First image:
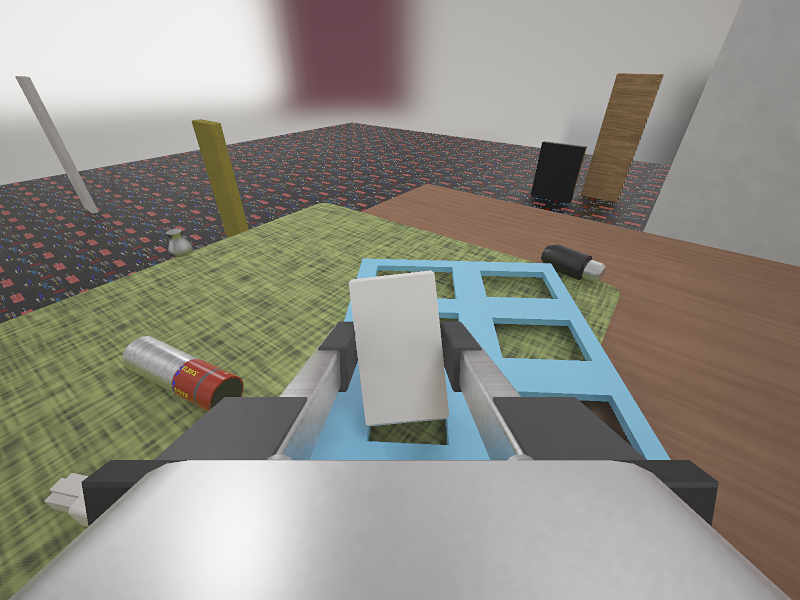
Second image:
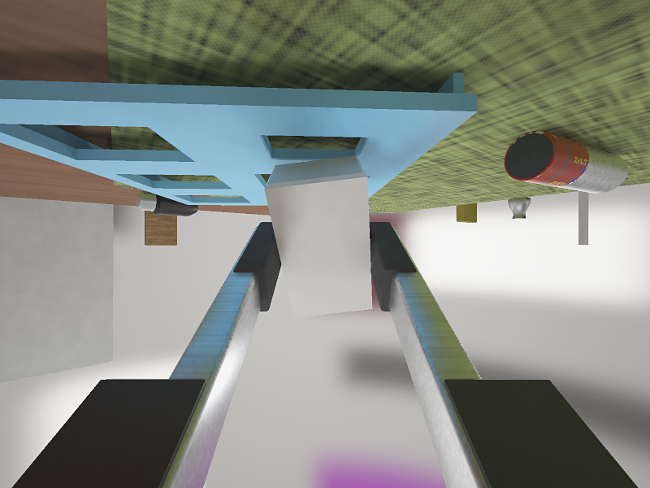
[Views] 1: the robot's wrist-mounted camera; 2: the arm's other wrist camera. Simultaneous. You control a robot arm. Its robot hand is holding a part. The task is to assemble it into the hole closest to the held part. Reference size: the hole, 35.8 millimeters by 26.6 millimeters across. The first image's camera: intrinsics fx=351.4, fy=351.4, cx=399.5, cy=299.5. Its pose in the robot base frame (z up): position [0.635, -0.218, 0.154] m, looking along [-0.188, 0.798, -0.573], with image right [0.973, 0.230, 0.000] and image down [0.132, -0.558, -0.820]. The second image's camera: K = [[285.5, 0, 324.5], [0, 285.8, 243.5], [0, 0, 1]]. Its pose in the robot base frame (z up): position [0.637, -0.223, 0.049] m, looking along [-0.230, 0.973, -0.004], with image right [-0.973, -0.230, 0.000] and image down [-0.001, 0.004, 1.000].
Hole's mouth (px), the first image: (408, 417)
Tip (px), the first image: (408, 411)
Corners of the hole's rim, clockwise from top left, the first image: (374, 393), (445, 396), (448, 444), (367, 440)
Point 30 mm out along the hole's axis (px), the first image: (409, 372)
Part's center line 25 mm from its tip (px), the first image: (402, 357)
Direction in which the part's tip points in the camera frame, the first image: [0.11, 0.99, 0.07]
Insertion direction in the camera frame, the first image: [0.00, 0.82, 0.57]
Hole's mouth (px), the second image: (314, 149)
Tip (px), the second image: (315, 168)
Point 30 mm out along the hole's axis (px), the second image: (314, 227)
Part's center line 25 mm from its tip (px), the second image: (322, 227)
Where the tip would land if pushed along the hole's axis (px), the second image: (315, 147)
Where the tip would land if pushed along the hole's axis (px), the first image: (407, 422)

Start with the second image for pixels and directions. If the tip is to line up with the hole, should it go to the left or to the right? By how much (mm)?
0.3 mm left

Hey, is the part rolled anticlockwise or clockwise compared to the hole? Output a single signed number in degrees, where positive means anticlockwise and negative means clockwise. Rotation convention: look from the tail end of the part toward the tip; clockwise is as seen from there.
3

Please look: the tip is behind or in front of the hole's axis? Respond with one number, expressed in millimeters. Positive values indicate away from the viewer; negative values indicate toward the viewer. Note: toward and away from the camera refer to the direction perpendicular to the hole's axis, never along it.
-3.1

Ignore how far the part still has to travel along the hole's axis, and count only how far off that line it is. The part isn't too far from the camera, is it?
No, it isn't.

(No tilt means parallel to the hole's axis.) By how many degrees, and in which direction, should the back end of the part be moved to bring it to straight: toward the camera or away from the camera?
31°, toward the camera

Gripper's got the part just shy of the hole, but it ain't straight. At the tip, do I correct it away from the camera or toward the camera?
Away

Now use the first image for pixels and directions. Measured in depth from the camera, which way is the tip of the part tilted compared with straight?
Toward the camera

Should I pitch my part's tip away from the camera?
Yes.
